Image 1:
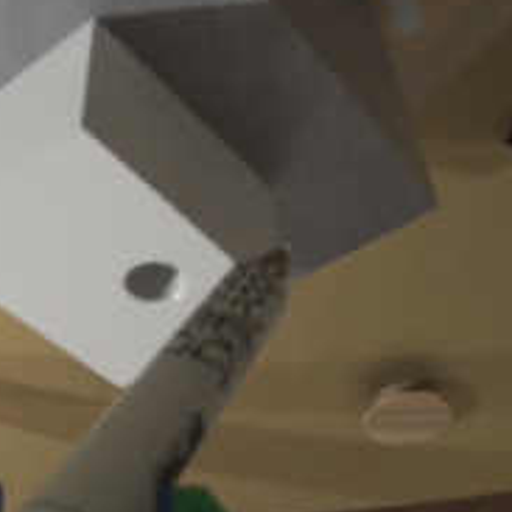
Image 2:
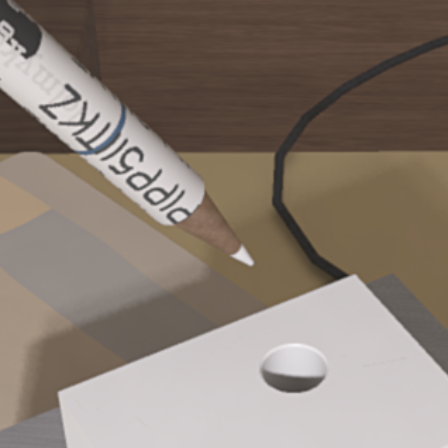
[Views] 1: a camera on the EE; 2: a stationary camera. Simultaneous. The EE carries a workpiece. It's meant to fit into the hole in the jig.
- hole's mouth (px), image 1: (154, 283)
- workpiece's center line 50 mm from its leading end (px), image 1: (225, 332)
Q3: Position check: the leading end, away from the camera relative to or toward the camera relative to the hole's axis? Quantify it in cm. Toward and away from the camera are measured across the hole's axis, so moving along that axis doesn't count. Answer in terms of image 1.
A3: toward, 1.24 cm
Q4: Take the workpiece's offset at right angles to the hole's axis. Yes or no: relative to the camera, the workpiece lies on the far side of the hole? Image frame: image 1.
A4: No
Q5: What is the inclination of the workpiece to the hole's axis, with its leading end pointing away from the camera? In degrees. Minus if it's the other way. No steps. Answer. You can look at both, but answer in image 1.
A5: 29
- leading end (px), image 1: (287, 246)
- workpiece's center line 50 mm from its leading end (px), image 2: (119, 145)
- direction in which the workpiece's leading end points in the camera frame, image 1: [0.40, -0.33, 0.86]
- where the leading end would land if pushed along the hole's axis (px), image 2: (251, 269)
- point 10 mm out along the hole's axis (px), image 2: (293, 333)
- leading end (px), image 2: (251, 262)
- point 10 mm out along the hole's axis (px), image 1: (154, 316)
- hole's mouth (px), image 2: (294, 368)
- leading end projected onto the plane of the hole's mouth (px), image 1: (286, 240)
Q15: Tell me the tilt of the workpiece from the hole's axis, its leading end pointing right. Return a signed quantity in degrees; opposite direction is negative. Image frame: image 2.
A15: 30
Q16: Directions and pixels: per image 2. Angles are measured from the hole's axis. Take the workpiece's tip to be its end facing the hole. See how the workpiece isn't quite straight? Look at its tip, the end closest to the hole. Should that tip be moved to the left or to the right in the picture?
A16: Left
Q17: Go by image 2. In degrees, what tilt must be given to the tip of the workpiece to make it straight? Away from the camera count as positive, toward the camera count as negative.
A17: -16°
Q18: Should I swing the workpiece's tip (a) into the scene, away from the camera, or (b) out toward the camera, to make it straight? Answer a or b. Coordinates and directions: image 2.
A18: b
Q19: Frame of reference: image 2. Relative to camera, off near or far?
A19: Far
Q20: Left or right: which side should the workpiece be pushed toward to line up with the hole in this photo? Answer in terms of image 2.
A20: right
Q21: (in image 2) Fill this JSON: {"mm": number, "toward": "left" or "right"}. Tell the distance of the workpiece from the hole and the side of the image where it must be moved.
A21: {"mm": 8.7, "toward": "right"}
